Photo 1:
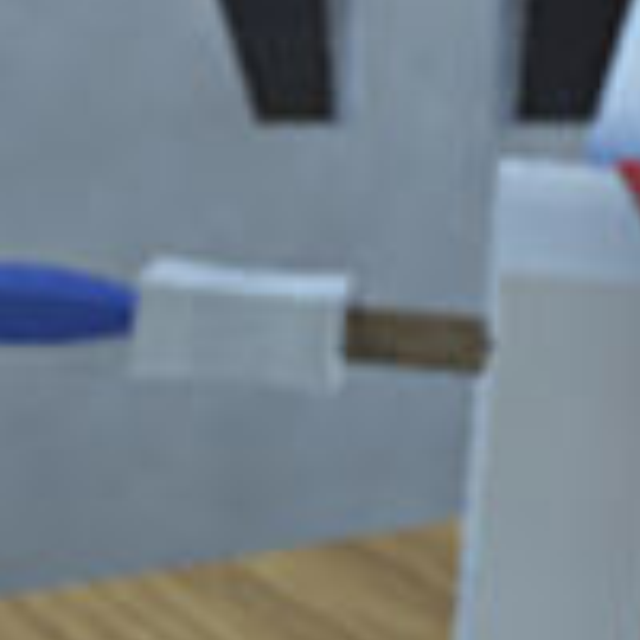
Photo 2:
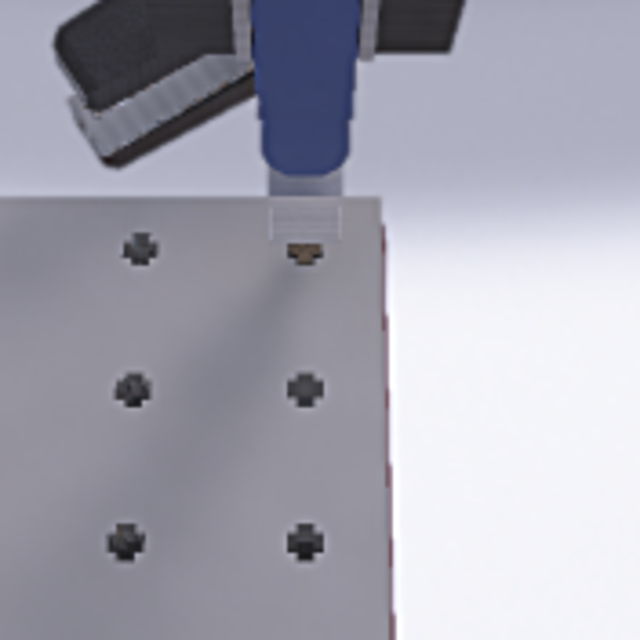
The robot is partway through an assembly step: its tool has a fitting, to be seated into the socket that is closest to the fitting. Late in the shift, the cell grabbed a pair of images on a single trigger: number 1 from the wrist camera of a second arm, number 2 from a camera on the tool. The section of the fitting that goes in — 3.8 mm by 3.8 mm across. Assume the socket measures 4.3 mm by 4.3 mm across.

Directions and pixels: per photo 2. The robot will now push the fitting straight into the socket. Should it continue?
Yes. It's lined up and straight, so push it straight in.
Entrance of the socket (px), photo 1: (490, 346)
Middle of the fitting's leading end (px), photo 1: (488, 346)
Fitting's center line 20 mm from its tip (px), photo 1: (208, 320)
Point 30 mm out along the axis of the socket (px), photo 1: (71, 306)
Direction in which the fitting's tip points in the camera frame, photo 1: [1.00, 0.09, -0.02]
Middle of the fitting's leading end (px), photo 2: (305, 248)
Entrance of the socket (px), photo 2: (305, 249)
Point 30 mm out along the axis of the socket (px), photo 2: (303, 147)
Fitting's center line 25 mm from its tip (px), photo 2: (305, 166)
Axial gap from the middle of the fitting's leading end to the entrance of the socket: 0.2 mm
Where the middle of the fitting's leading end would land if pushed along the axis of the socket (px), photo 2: (305, 249)
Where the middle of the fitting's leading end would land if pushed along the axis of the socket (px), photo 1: (490, 346)
